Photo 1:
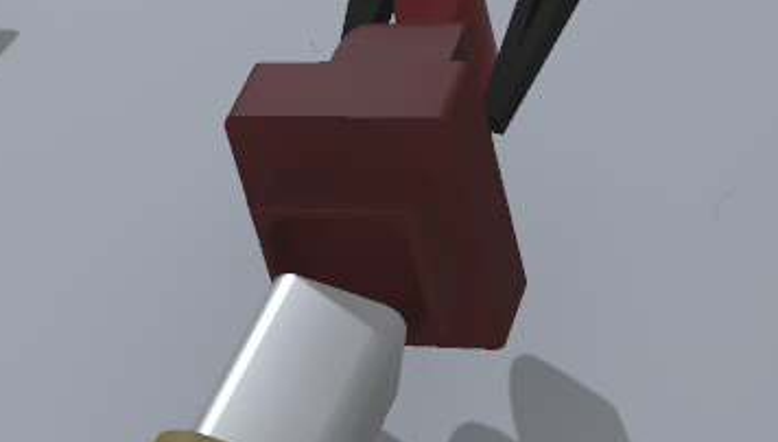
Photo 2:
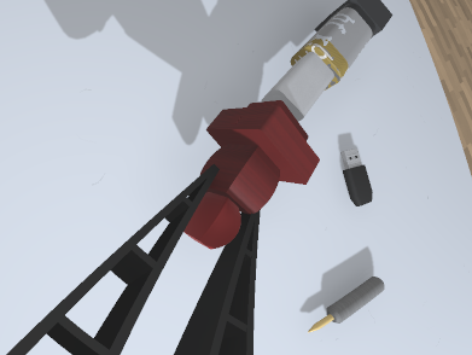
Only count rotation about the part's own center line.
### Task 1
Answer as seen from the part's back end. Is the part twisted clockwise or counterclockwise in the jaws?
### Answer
Clockwise
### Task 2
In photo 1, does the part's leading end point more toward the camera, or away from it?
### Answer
Toward
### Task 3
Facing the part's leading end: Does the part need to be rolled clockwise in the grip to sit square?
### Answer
Yes
